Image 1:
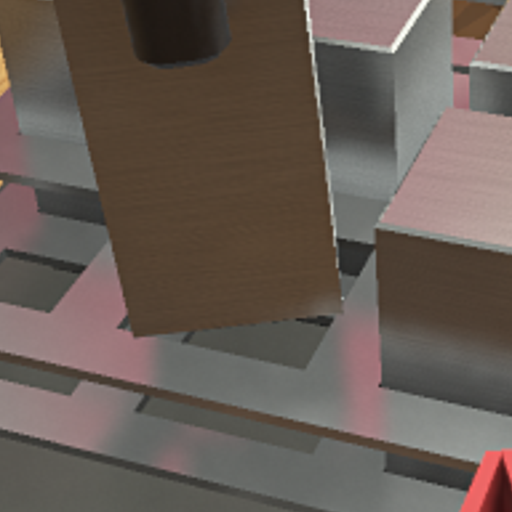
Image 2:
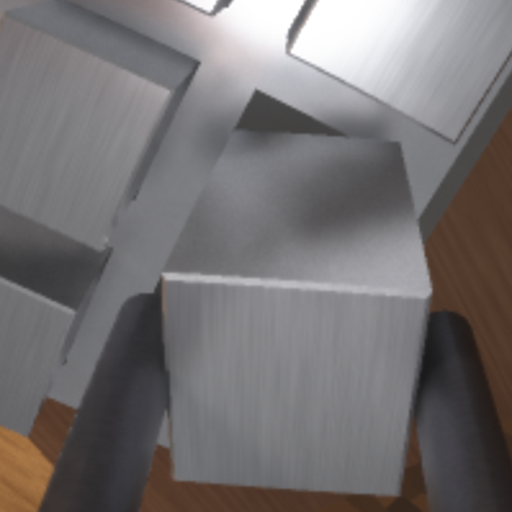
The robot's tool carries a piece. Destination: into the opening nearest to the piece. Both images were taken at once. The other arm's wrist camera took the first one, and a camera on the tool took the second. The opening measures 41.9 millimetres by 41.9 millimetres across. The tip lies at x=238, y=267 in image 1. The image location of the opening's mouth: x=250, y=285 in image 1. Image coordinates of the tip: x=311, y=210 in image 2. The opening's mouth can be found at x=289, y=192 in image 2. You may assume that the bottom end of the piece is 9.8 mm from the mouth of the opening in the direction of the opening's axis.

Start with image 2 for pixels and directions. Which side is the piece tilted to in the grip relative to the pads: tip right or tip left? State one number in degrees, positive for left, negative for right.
-2
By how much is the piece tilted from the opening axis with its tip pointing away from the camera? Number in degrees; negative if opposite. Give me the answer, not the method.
-2
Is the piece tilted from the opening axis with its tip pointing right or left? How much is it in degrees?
right, 4°
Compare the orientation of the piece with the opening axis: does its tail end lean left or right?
left
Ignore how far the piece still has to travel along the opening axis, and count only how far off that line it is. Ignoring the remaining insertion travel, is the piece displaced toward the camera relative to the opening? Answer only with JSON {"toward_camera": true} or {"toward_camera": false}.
{"toward_camera": false}
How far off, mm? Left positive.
-6 mm
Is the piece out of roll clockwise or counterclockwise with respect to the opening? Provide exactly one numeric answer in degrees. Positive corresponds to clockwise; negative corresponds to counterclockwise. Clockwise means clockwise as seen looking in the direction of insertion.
-25
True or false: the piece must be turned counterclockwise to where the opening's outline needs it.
False
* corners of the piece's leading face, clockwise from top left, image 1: x=148, y=225, x=329, y=204, x=339, y=314, x=138, y=337
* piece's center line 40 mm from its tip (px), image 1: x=209, y=98
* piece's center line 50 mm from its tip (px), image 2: x=300, y=299
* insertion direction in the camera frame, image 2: [-0.06, -0.50, 0.86]
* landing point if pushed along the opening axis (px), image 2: x=310, y=199
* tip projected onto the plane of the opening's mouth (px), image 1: x=243, y=303
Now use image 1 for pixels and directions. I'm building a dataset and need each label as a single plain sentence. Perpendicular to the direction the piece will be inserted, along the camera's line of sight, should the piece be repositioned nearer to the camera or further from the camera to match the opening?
It should be repositioned further from the camera.
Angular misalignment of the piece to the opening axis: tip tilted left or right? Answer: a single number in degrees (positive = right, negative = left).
2
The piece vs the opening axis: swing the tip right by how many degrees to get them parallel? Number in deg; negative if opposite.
-2
